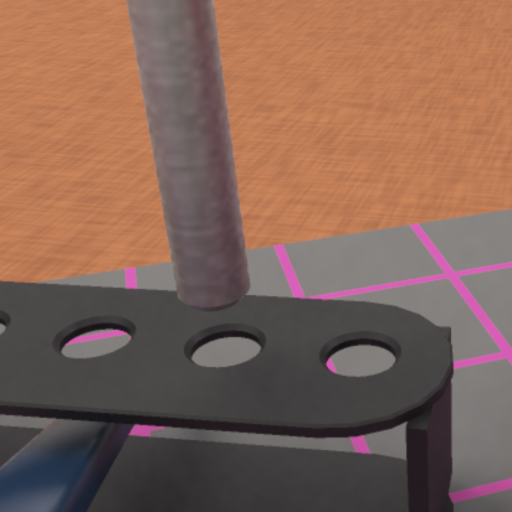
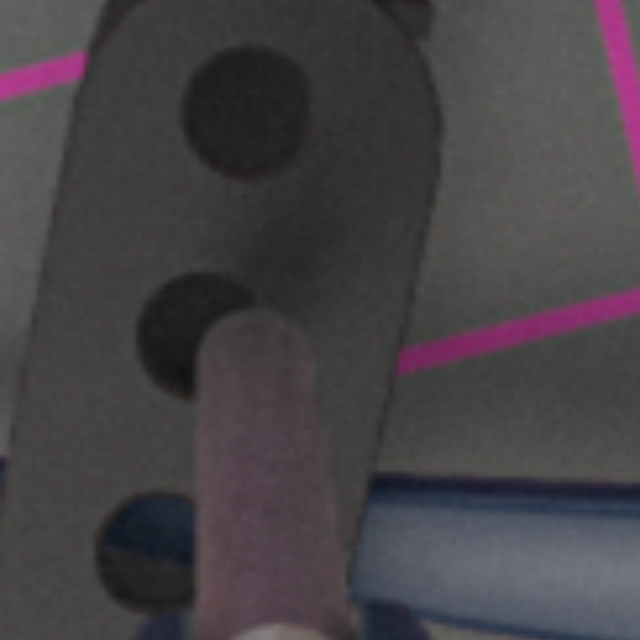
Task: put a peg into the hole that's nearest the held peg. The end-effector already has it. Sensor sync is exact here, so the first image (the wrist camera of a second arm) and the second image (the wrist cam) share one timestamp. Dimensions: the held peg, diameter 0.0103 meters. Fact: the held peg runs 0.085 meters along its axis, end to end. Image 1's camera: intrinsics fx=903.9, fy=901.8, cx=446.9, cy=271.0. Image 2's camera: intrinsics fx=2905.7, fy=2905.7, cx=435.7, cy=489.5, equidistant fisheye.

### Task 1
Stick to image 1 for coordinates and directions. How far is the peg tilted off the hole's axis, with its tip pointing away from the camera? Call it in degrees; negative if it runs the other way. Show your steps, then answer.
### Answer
If it were straight, the peg would be seen about 61° from end-on
It's seen about 61° from end-on
Its rear end leans 61 - 61 = 0°
=> 0

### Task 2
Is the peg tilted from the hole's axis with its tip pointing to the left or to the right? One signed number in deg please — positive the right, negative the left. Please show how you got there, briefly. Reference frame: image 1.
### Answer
Tip at (215, 299)
30 mm back along its center line: (185, 98)
If it were straight, that would be at (185, 98)
The difference has a component of 0.0 px to the left
At about 8.02 px/mm, that's 0.0 / 8.02 = 0.0 mm
Its rear end leans asin(0.0 / 30) = 0° that way
=> 0

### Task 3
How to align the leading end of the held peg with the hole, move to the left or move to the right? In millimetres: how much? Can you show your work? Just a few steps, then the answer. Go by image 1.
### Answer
Tip at (215, 299), hole at (225, 344)
Gap along the axis ≈ 10.6 mm
Pushed straight in, it lands at (224, 360)
Its miss has a component of 2.8 px to the left
Scale that way ≈ 6.77 px/mm
Offset = 2.8 / 6.77 = 0.4 mm
=> Right, 0.4 mm

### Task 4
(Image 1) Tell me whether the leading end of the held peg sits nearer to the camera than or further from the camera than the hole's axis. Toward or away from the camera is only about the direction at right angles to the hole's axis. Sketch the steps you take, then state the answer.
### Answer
Image 1: tip at (215, 299), hole at (225, 344)
Image 2: tip at (254, 360), hole at (203, 337)
Let g be the gap along the axis, d the offset away from image 1's camera, and s the offset to the right in image 1
s ≈ -0.4 mm
In image 1 it looks 6.6 mm out along the axis: 0.85 g + 0.53 d = 6.6
In image 2 it looks 4.5 mm across the axis (right is positive): -0.98 d - 0.22 s = 4.5
Solving: g = 10.6 mm, d = -4.5 mm
=> Nearer

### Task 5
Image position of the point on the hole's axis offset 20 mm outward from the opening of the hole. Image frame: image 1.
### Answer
(207, 227)

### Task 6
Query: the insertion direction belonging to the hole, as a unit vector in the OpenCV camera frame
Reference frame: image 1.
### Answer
[0.01, 0.88, 0.47]

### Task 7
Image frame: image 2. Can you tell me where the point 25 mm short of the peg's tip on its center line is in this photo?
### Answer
(260, 439)

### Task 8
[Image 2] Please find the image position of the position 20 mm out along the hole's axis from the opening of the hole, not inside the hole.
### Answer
(203, 395)

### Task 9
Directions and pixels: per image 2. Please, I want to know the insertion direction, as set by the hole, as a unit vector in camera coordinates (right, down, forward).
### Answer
[-0.08, -0.30, 0.95]

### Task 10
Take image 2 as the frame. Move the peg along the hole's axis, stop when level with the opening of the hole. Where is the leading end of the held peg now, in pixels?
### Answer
(252, 331)
